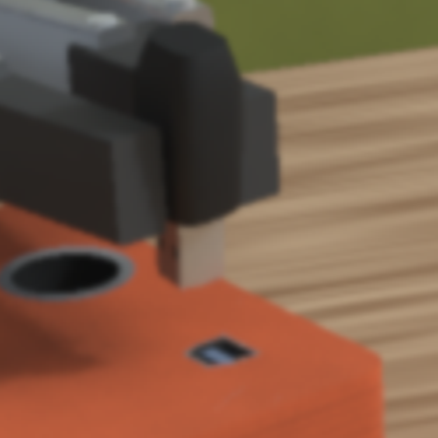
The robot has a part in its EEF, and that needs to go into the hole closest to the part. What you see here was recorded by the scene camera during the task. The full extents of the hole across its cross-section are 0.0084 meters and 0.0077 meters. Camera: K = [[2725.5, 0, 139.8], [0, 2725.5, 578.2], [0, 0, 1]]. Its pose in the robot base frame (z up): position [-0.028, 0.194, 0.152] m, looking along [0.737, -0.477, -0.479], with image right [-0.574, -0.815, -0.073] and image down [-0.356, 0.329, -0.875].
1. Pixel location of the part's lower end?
[188, 274]
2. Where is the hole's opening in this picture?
[219, 352]
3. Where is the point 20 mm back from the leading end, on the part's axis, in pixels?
[187, 153]
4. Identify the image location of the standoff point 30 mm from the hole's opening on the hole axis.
[206, 164]
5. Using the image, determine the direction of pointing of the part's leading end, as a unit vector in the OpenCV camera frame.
[0.01, 0.81, 0.59]
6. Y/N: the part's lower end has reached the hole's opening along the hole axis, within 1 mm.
no
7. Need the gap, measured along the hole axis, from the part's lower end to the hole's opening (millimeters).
14.2
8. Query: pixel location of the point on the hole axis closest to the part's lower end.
[213, 265]
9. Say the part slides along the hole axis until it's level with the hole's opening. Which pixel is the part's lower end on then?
[194, 362]
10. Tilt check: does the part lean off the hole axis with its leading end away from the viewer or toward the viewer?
away
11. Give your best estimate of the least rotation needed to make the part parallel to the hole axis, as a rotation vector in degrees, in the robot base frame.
[2, 8, 0]
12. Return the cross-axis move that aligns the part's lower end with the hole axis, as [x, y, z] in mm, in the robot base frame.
[0.2, -4.9, 0.0]
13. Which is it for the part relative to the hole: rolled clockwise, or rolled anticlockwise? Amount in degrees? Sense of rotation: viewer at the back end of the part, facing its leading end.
Can't tell exactly from this view: probably between 9° clockwise and 21° anticlockwise. I'd look again from closer, or from another side.
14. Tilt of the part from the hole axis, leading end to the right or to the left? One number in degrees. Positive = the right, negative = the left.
-3
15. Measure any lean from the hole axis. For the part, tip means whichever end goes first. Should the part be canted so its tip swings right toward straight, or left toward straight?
Right
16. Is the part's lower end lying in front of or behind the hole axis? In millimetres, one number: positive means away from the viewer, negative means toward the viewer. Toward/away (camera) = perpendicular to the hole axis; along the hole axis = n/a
-3.0
